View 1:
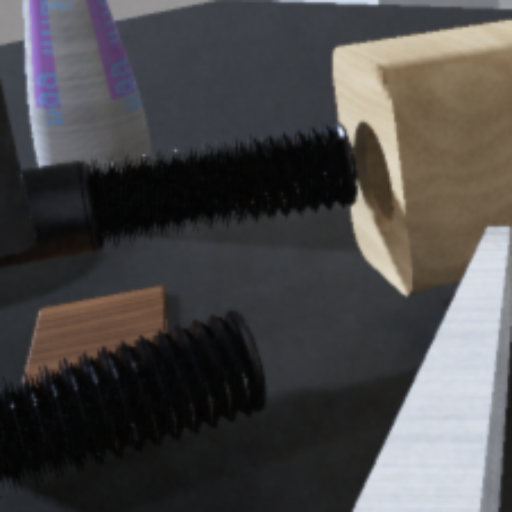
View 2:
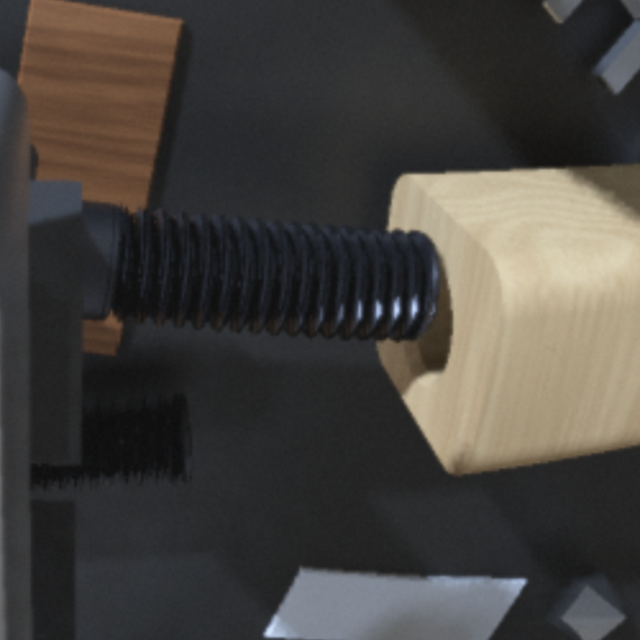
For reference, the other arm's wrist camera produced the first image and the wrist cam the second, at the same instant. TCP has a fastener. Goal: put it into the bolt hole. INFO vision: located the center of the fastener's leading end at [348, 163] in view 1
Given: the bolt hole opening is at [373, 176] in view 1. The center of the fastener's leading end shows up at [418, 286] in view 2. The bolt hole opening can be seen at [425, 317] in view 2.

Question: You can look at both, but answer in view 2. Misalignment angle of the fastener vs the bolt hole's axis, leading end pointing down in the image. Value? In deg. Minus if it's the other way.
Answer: 5.6
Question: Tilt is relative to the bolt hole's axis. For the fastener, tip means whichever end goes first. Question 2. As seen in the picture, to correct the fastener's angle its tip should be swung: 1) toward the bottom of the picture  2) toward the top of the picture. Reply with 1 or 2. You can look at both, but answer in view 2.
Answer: 2
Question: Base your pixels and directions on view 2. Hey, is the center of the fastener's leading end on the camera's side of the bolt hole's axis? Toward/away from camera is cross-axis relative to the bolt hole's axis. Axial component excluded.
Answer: yes
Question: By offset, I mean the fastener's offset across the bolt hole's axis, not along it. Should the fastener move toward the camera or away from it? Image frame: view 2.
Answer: away
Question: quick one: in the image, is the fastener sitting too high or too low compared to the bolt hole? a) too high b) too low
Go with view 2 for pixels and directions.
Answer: a
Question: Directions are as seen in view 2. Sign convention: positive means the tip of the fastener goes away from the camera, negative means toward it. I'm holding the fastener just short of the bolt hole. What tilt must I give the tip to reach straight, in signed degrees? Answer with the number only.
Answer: -3.5
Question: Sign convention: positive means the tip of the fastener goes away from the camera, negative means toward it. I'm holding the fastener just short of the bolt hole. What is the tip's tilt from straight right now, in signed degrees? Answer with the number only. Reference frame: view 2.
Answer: 3.5
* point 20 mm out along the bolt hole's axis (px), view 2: [318, 324]
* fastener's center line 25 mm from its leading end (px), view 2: [282, 278]
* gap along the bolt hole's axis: 3.1 mm
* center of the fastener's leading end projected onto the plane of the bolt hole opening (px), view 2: [434, 285]
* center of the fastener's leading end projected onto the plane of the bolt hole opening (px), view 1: [361, 160]
